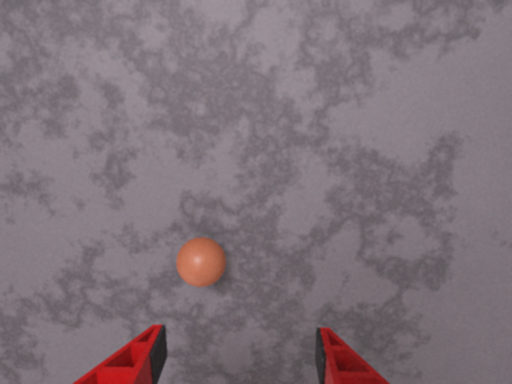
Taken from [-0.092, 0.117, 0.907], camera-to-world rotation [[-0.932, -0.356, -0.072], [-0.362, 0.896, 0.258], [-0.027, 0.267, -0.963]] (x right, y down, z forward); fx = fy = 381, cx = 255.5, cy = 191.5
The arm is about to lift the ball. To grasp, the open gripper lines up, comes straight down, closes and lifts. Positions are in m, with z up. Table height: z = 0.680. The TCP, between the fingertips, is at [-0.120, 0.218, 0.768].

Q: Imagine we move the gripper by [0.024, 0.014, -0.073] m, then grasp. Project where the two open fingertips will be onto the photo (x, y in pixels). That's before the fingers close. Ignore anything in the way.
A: [153, 269] and [255, 271]

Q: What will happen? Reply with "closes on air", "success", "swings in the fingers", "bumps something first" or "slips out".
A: success

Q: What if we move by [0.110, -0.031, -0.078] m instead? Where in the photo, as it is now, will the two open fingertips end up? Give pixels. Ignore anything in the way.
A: [37, 149] and [145, 149]

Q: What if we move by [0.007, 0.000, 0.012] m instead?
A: [142, 354] and [302, 357]

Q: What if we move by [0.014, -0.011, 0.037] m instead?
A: [105, 372] and [302, 376]

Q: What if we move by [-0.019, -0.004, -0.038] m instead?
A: [221, 299] and [342, 301]

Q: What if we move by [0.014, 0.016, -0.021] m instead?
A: [141, 330] and [270, 333]
